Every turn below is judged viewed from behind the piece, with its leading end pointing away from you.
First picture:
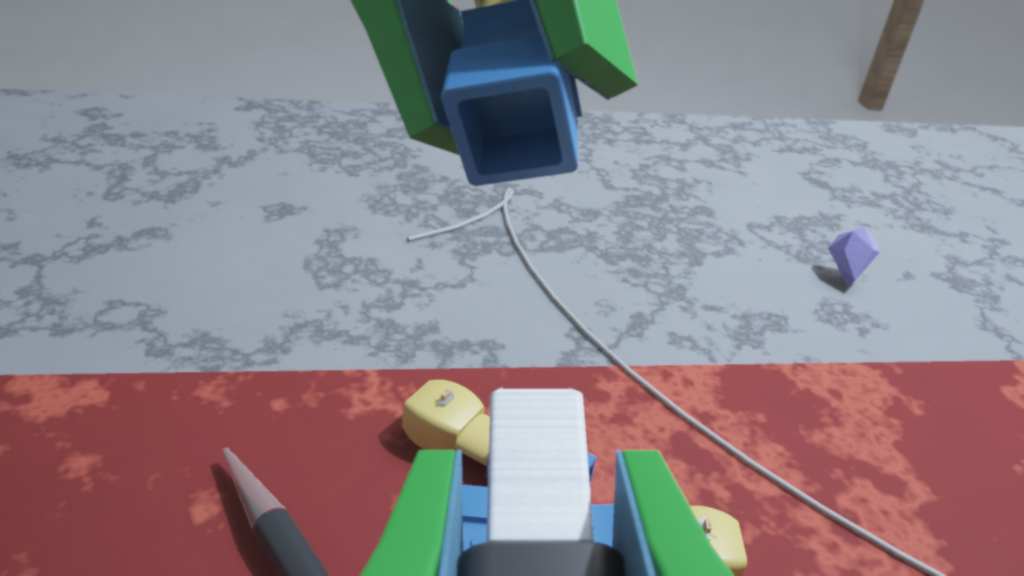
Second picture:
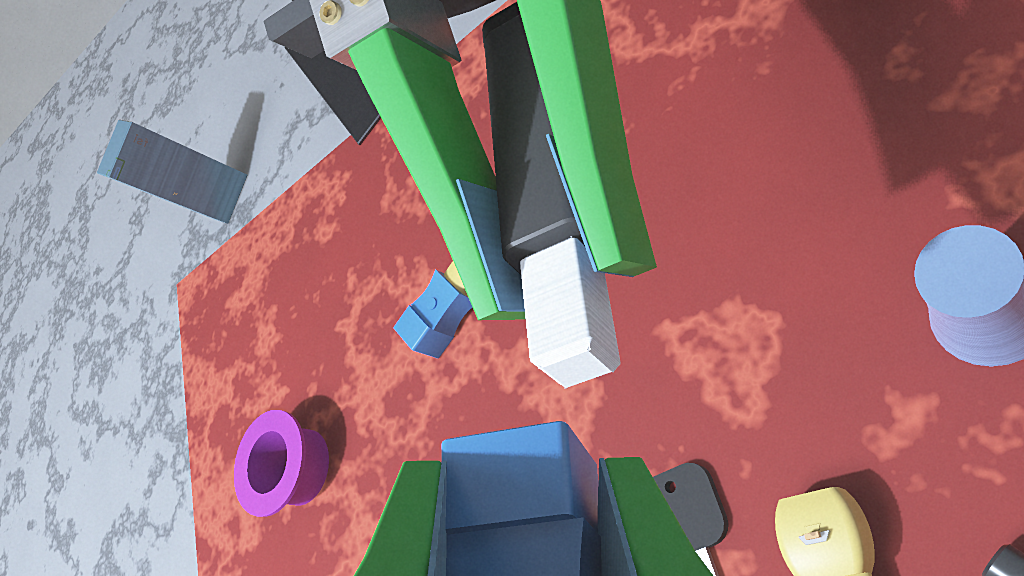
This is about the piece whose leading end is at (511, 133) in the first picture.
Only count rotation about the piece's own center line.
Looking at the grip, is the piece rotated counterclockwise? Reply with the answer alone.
yes
